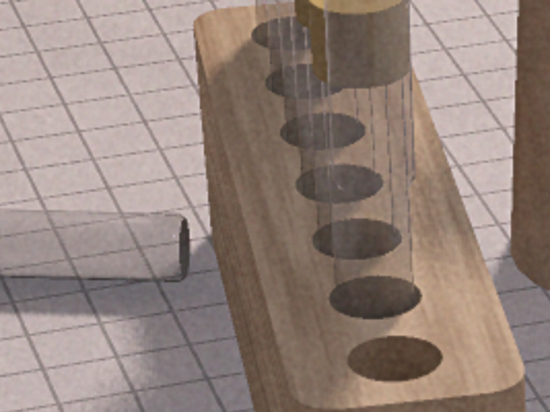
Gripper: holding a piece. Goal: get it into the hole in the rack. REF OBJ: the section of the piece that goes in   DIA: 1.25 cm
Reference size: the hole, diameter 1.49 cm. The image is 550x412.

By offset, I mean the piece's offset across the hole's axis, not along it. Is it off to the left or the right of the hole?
left

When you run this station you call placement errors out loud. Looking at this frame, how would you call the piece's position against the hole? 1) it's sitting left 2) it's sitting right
1

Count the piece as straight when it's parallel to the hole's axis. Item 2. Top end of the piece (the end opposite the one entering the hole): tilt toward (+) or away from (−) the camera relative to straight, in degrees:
-3.2°

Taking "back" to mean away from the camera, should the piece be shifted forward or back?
forward
